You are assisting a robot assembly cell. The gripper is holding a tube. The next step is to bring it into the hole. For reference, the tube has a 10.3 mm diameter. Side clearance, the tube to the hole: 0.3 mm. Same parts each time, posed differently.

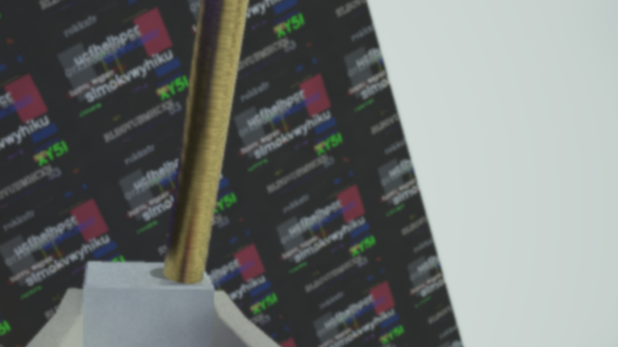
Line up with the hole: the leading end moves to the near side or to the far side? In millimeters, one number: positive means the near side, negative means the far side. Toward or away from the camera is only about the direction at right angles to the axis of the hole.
-4

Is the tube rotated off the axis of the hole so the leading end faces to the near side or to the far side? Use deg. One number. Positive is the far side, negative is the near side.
7

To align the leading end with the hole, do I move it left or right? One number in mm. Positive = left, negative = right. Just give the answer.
3

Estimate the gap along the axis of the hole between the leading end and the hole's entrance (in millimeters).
1 mm

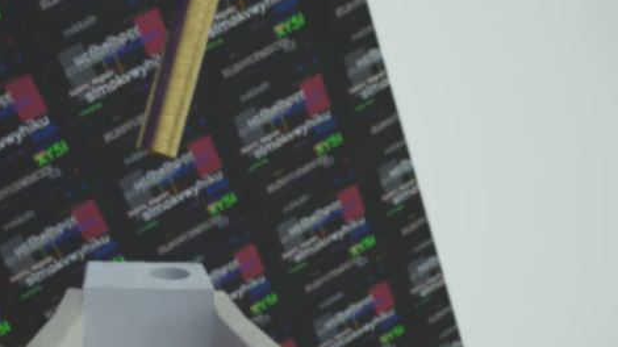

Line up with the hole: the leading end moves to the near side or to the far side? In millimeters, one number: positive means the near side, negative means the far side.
0

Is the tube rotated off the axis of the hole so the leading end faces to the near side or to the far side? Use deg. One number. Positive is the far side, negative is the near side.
-11

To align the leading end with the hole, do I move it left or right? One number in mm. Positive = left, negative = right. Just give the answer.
-5

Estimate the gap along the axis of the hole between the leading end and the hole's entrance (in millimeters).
31 mm

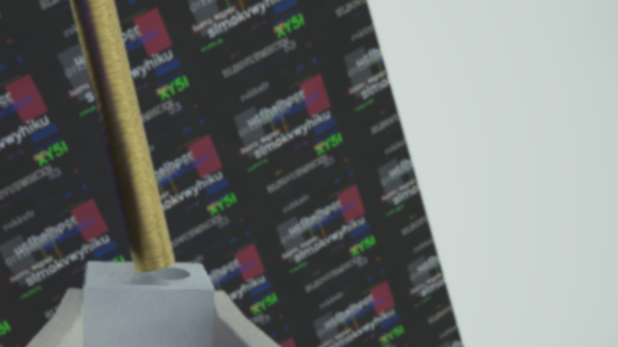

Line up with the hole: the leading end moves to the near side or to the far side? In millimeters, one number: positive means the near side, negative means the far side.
-5

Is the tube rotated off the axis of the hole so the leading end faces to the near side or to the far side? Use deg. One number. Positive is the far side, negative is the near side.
-4

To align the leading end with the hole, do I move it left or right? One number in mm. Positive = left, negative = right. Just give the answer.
-4

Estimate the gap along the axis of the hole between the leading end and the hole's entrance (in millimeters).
3 mm

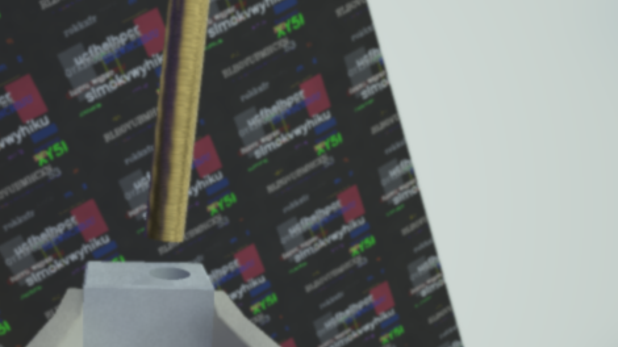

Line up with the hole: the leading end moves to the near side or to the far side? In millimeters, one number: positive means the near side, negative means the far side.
2

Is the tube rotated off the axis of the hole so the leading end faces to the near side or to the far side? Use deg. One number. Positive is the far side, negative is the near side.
-7

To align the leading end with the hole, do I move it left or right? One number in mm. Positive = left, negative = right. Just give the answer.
-2

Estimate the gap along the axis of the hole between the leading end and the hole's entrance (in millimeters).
9 mm

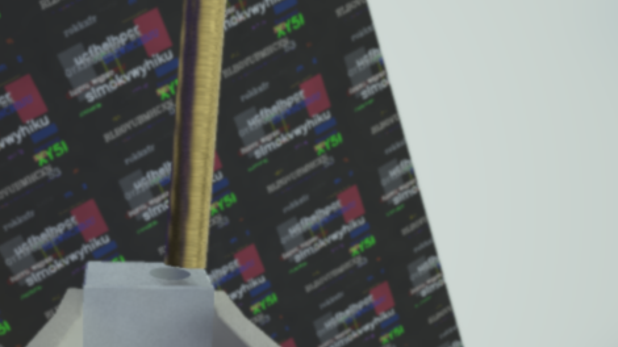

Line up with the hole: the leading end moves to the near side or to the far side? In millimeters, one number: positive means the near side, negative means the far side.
-7

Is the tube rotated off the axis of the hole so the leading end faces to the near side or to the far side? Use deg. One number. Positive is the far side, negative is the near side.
-10

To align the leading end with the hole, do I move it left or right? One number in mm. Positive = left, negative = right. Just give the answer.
4

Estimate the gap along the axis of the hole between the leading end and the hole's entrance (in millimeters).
4 mm
